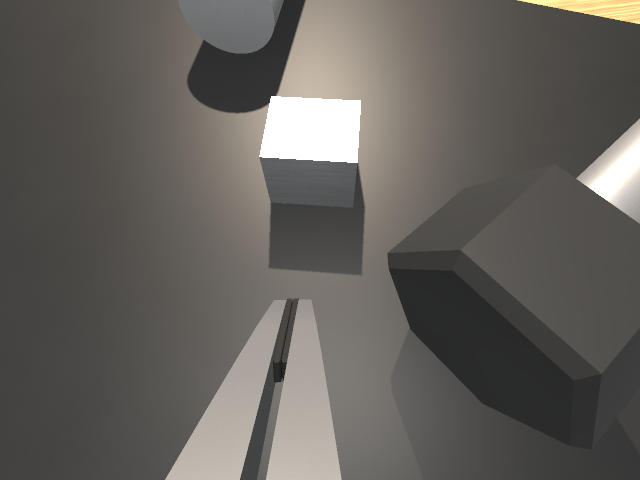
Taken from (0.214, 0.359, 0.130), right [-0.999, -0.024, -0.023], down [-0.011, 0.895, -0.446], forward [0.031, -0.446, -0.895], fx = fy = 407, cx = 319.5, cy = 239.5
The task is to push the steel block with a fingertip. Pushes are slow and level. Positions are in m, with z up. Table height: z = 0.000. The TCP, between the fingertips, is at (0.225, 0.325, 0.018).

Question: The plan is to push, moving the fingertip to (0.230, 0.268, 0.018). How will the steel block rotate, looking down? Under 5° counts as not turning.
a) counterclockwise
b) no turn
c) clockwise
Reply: c

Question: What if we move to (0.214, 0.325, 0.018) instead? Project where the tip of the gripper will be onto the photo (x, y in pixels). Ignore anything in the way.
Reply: (329, 307)

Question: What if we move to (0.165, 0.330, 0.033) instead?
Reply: (533, 313)

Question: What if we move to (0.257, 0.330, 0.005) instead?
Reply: (191, 332)

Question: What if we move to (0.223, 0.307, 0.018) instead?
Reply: (300, 250)

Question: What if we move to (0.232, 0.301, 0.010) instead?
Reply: (276, 243)

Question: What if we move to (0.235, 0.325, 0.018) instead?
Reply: (256, 306)

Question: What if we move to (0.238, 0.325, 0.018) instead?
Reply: (247, 305)
